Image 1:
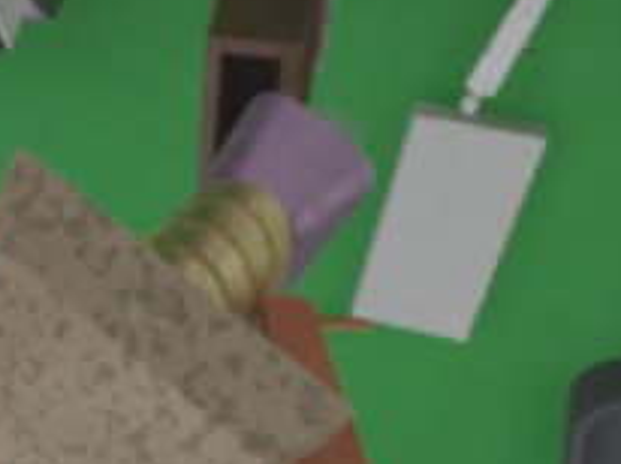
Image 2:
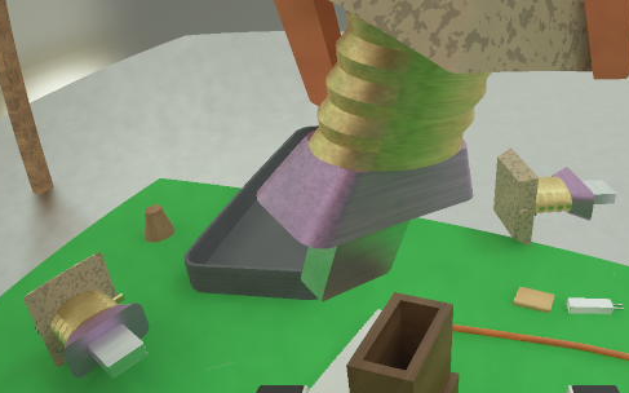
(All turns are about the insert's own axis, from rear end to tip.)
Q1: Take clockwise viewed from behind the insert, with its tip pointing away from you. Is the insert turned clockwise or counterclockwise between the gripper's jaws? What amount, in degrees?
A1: Clockwise, 24°
